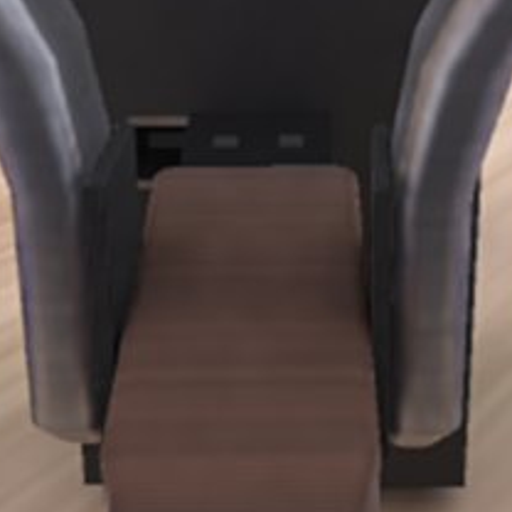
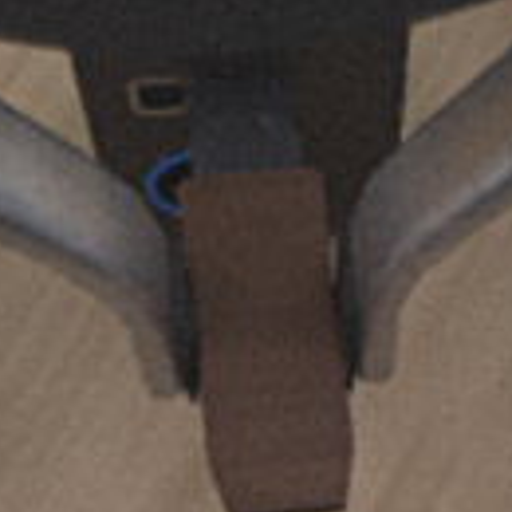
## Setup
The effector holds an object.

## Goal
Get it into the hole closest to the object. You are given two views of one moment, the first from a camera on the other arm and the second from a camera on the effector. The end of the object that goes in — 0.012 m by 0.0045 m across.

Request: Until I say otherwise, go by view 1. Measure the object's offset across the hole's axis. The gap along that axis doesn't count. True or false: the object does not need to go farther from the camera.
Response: False
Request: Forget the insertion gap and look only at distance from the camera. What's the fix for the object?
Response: Move it away from the camera.
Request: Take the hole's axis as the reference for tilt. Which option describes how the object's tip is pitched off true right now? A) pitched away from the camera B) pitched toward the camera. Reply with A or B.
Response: B
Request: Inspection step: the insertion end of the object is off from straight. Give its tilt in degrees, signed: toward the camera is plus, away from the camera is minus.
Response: 7°
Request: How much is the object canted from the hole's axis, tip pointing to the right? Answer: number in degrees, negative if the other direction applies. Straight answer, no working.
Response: -4
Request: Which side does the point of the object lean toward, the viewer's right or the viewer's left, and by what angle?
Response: The viewer's left, 4°
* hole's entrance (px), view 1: [203, 153]
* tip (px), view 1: [260, 133]
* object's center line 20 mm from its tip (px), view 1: [253, 260]
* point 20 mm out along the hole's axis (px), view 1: [173, 250]
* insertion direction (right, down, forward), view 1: [0.00, -0.37, 0.93]
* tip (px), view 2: [237, 84]
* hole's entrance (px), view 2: [193, 94]
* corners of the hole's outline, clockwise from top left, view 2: [134, 84], [248, 76], [250, 103], [140, 110]
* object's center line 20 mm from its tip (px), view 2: [257, 253]
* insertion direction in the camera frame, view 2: [-0.08, -0.94, 0.32]
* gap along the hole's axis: 1 mm
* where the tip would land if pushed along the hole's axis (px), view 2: [236, 79]
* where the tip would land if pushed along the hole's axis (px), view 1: [261, 131]
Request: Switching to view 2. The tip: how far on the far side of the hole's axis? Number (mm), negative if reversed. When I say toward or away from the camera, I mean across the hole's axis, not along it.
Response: -2
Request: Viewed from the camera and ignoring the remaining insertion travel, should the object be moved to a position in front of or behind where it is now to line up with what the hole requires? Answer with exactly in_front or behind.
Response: behind
